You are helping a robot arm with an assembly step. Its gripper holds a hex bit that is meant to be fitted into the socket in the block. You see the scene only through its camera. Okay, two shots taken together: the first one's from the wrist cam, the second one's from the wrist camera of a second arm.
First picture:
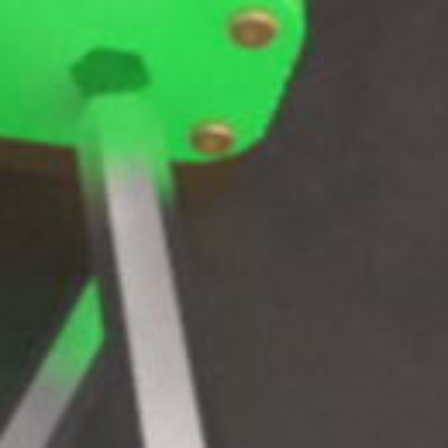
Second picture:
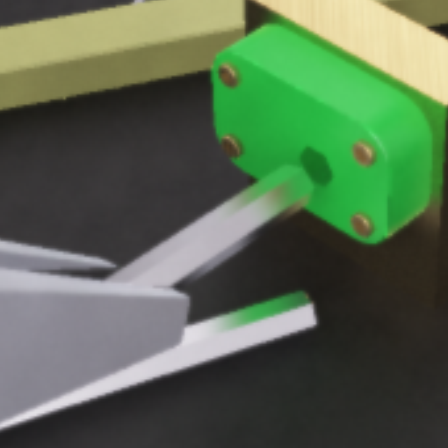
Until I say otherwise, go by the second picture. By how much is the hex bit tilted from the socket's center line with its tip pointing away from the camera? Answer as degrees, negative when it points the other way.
11
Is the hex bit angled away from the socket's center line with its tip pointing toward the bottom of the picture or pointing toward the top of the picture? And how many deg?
down, 1 deg
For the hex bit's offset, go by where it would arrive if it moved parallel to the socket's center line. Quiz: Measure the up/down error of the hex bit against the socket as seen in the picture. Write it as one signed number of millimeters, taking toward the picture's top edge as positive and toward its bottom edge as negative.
-0.6 mm
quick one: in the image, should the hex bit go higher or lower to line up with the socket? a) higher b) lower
a
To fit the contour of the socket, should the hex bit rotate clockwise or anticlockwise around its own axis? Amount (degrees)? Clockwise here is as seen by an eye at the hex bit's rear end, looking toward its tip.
clockwise, 13 deg
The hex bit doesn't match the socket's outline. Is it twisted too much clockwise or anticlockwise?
anticlockwise
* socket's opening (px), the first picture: (110, 75)
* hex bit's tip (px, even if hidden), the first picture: (116, 119)
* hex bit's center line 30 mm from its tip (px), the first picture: (157, 362)
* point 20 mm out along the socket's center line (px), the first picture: (102, 237)
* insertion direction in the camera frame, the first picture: [-0.02, -0.76, 0.65]
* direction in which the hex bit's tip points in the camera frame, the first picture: [-0.17, -0.66, 0.73]
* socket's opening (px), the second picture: (316, 166)
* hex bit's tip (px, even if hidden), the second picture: (298, 183)
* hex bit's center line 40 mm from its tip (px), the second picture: (153, 278)
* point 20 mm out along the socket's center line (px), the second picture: (238, 219)
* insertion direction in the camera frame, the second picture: [0.64, -0.50, 0.59]
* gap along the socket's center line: 5.6 mm
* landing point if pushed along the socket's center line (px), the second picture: (319, 168)
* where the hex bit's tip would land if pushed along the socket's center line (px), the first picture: (118, 76)
